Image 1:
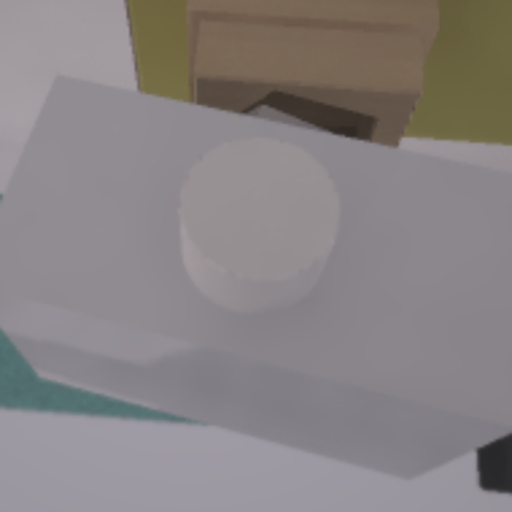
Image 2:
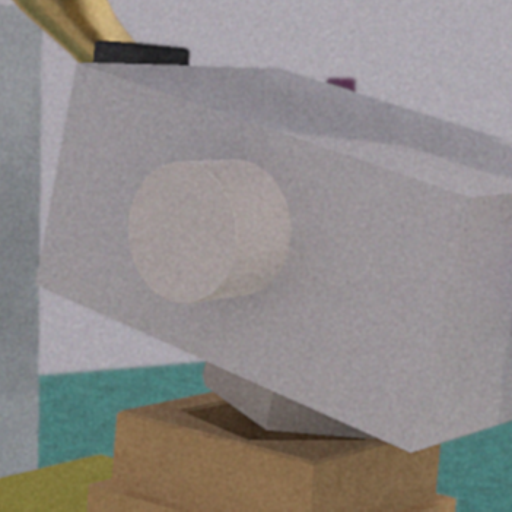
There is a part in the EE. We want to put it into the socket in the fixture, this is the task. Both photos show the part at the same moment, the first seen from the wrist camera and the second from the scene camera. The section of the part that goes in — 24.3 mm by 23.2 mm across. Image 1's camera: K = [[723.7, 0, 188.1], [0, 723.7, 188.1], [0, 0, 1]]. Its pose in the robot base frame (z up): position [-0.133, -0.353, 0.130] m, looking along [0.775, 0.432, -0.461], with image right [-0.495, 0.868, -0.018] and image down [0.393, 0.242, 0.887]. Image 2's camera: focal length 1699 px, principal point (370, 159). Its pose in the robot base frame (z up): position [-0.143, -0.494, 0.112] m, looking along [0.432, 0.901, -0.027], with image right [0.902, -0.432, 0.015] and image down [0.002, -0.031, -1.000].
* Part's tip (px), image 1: (281, 153)
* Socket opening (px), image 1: (295, 141)
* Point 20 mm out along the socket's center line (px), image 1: (289, 264)
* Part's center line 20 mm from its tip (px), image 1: (251, 273)
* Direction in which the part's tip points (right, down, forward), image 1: [0.26, -0.85, 0.45]
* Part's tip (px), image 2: (298, 404)
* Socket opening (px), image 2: (282, 418)
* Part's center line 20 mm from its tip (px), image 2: (331, 255)
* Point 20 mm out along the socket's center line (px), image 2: (296, 263)
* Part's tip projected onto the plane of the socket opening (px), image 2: (297, 420)
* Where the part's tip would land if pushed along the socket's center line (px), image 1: (282, 142)
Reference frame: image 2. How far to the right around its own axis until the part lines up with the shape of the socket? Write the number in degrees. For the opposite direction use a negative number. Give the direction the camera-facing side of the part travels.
+1
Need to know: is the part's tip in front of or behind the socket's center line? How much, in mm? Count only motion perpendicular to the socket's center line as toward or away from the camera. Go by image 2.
1 mm in front
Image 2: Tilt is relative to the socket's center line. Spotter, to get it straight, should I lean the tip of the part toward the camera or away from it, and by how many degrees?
Toward the camera, 6°
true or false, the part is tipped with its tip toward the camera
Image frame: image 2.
false
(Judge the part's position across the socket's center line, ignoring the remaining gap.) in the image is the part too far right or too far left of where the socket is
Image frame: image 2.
too far right
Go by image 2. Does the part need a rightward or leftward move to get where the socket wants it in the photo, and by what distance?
Leftward, 2 mm
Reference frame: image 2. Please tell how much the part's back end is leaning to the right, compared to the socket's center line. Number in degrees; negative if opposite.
+7
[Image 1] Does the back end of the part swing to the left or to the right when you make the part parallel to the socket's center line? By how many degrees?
9° right
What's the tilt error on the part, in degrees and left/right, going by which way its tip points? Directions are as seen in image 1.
9° right
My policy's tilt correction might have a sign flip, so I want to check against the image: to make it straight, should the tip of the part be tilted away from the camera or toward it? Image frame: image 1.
The tip should be tilted toward the camera.
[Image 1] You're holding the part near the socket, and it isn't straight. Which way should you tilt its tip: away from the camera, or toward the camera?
toward
